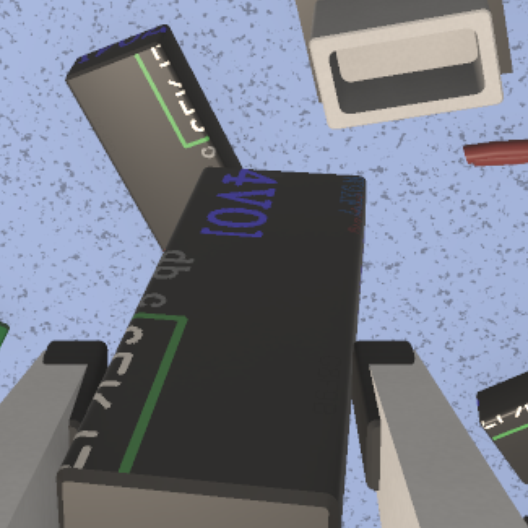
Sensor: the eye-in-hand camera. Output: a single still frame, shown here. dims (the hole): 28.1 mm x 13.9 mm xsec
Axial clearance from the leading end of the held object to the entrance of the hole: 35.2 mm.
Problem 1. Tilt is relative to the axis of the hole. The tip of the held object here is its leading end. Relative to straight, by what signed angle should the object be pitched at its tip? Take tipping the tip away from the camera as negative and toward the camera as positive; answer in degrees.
+8.3°
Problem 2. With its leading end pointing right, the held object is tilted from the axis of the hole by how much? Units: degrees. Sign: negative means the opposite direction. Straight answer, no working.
2.2
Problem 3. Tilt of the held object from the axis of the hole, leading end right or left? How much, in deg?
Right, 2.2°
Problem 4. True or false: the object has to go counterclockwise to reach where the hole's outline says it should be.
True.
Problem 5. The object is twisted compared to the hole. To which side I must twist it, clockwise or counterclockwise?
Counterclockwise
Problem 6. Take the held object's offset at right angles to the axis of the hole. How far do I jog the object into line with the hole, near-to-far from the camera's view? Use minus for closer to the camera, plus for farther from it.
-7.9 mm
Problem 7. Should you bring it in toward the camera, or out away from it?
In toward the camera
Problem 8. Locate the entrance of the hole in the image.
(406, 72)
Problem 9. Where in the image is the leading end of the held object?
(283, 204)
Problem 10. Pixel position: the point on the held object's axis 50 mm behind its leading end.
(235, 386)
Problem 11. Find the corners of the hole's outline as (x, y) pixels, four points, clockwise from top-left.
(326, 51), (476, 26), (486, 92), (341, 115)
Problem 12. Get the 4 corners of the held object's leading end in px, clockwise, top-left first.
(207, 169), (361, 178), (359, 240), (208, 229)
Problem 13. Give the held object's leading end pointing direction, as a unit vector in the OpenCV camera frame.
[0.14, -0.27, 0.95]
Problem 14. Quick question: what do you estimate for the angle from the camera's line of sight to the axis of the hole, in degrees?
25.9°
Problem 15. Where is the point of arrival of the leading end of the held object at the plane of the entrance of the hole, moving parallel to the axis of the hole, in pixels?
(297, 104)
